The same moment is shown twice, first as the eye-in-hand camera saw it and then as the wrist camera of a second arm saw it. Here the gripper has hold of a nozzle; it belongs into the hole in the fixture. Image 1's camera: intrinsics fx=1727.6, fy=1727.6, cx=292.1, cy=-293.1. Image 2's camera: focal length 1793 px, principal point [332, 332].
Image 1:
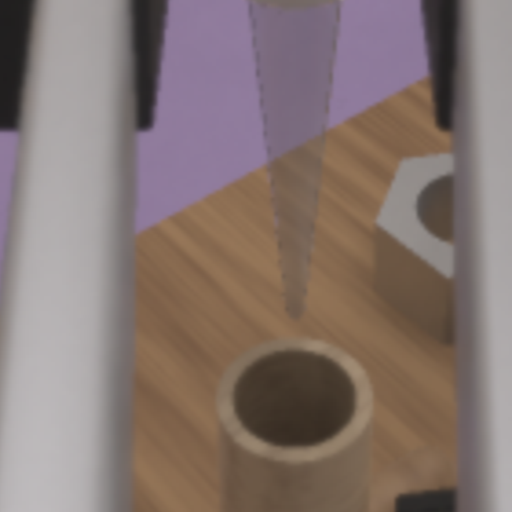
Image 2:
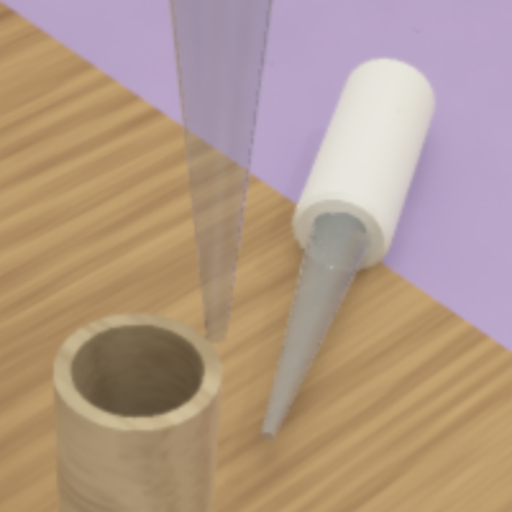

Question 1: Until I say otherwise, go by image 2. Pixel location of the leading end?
[216, 336]
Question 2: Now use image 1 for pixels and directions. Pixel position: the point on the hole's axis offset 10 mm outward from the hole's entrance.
[294, 336]
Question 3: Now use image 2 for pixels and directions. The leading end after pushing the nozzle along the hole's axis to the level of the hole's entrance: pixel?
[214, 368]
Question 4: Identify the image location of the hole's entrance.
[137, 369]
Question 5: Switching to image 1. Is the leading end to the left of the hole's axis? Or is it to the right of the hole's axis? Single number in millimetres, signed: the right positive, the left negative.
0
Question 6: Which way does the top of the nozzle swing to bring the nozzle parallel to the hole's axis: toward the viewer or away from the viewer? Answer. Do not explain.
away
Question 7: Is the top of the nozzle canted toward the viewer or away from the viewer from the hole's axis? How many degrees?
toward, 1.6 degrees
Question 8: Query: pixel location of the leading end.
[295, 312]
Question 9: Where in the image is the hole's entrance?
[294, 397]
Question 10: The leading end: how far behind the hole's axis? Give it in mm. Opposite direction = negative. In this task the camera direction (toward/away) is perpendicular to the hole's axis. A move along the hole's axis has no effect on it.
9
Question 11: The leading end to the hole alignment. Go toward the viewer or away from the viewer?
toward
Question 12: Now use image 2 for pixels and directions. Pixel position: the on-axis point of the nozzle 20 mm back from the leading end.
[218, 197]
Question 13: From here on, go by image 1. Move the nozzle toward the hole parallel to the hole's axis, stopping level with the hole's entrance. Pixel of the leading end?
[295, 342]
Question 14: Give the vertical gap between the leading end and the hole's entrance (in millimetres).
5 mm
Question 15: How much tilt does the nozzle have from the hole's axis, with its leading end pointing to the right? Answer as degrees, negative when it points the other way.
0.1
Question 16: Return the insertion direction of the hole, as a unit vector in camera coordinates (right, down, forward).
[0.00, 0.90, 0.43]
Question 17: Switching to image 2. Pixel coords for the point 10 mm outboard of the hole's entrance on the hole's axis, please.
[138, 305]
